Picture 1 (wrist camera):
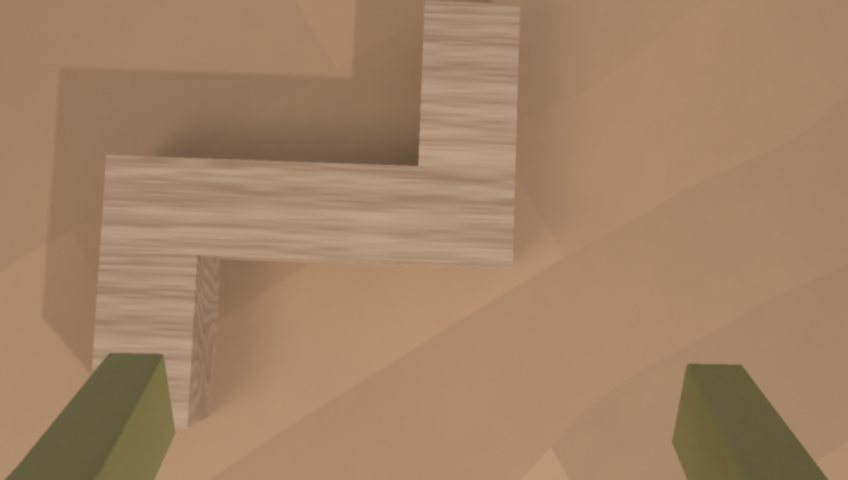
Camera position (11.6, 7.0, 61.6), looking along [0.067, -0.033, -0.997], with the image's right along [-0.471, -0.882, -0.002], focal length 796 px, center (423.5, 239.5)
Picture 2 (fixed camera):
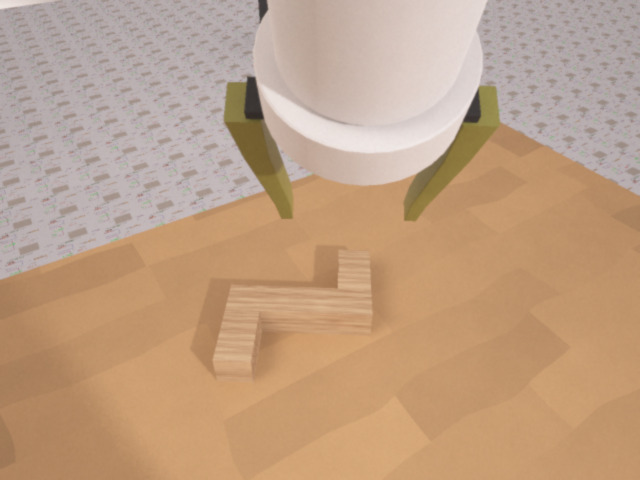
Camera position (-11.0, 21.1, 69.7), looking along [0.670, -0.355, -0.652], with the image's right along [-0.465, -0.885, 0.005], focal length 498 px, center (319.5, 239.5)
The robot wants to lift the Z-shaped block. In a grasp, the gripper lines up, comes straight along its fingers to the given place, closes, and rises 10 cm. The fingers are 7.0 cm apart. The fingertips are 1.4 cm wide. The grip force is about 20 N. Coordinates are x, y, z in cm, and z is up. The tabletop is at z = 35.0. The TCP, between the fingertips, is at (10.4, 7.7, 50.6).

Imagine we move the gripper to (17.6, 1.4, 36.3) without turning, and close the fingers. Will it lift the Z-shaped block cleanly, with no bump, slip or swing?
Yes.

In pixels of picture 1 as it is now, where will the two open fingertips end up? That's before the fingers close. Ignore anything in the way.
(384, 52) and (600, 55)
